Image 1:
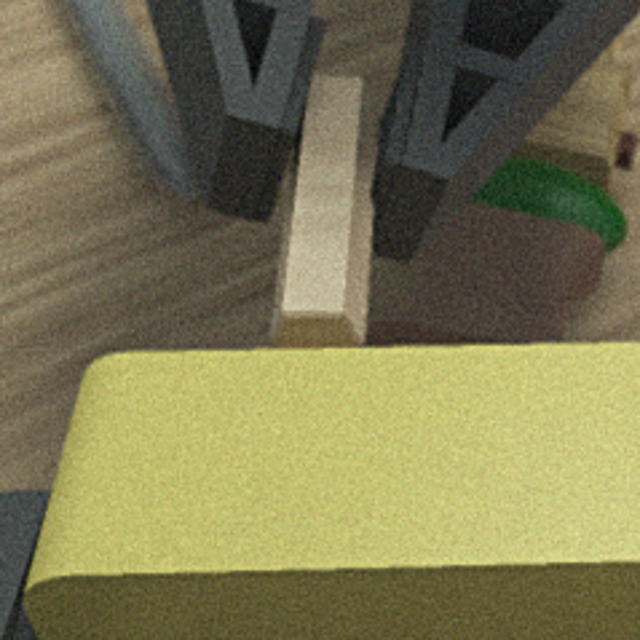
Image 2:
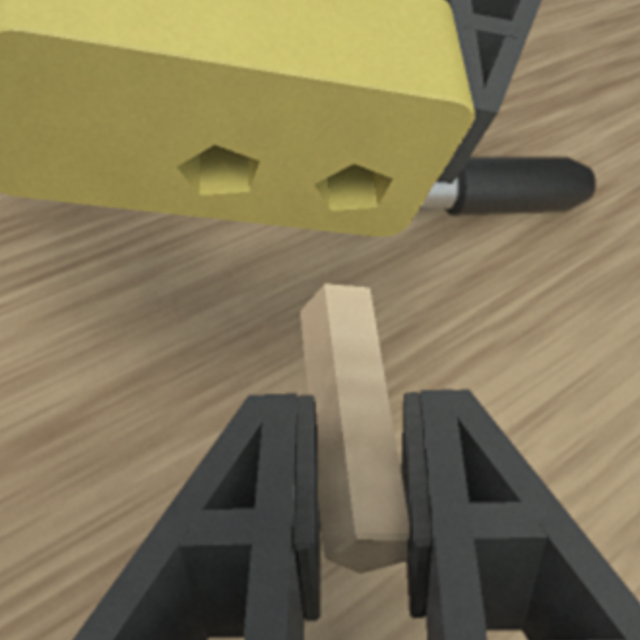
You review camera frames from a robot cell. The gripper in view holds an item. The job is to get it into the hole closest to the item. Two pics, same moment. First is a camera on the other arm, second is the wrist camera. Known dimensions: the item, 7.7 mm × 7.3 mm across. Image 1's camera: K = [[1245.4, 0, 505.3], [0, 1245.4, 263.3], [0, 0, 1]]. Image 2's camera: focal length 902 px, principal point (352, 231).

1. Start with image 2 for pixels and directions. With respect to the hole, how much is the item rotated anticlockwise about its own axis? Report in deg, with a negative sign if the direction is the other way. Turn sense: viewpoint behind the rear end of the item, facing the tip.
19.6

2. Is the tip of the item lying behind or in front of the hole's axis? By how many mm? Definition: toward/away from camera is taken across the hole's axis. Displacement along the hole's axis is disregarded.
1 mm in front

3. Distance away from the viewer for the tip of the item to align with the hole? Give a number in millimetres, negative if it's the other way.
1

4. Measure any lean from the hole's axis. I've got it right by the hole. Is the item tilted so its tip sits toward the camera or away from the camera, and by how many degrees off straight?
Tip away from the camera, 8.5°

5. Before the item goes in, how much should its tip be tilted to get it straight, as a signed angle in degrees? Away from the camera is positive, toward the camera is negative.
-8.5°

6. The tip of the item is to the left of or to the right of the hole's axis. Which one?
Left

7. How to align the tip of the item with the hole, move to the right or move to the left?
Right

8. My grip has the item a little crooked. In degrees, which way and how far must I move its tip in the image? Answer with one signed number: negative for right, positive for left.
-1.9°

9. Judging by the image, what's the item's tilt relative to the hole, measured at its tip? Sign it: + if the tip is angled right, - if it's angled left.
-1.9°
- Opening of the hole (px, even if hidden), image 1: (254, 501)
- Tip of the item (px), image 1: (315, 338)
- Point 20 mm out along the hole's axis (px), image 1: (280, 300)
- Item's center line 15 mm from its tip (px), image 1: (329, 195)
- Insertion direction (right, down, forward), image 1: [0.04, 0.70, -0.72]
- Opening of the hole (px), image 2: (353, 189)
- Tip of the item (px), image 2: (338, 303)
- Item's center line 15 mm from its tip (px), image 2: (355, 430)
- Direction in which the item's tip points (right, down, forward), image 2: [-0.11, -0.72, 0.68]
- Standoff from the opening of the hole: 16 mm
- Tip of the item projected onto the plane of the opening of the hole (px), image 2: (327, 185)
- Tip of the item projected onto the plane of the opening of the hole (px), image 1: (299, 499)
